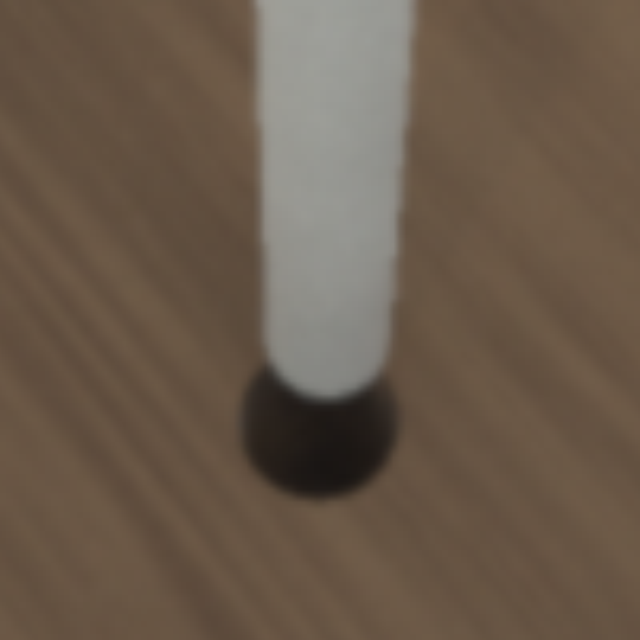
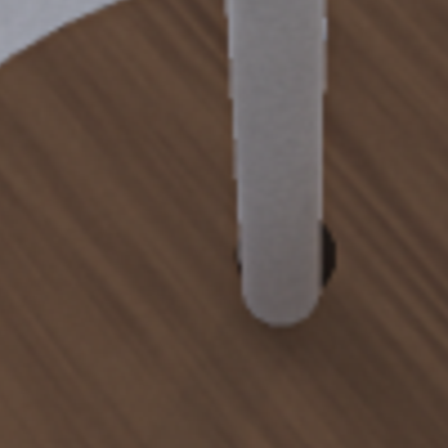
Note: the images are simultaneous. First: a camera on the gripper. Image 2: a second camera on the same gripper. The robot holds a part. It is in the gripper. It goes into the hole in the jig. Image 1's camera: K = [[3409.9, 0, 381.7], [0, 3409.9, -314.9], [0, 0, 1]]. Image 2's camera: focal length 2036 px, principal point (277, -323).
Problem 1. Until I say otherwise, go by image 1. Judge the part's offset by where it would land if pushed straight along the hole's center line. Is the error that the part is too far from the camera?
Yes

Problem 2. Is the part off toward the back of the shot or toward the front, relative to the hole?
Toward the back

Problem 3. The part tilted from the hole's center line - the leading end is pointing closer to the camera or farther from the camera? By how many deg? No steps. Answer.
0°
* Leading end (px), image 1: (327, 336)
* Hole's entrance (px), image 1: (319, 420)
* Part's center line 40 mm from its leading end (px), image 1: (334, 38)
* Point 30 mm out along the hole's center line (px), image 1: (314, 224)
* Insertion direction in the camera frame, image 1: [-0.01, 0.48, 0.88]
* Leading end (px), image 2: (281, 287)
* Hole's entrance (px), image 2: (286, 254)
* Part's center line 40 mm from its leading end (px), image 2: (276, 45)
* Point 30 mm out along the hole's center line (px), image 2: (288, 82)
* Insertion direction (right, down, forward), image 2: [0.00, 0.64, 0.77]
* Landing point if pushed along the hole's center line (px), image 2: (281, 298)
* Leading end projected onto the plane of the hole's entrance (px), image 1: (328, 349)
